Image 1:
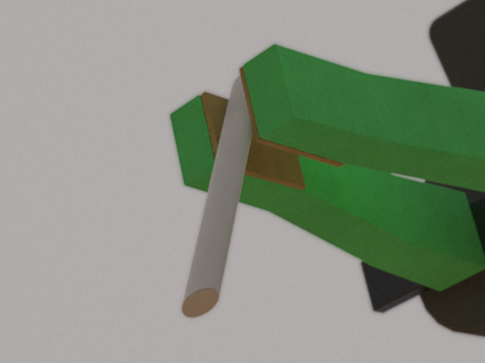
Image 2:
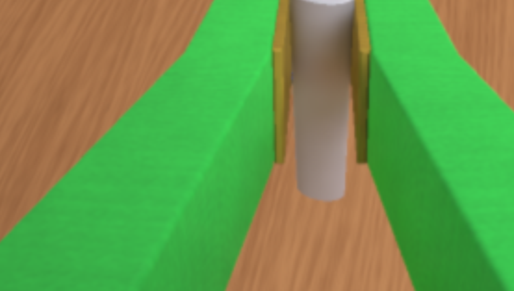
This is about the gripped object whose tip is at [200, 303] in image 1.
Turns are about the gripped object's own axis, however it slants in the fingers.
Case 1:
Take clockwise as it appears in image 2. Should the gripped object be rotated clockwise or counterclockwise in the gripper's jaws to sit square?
Counterclockwise
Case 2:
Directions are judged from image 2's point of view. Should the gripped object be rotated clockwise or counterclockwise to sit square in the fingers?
Counterclockwise
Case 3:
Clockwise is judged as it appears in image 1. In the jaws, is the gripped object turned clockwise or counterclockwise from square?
Counterclockwise
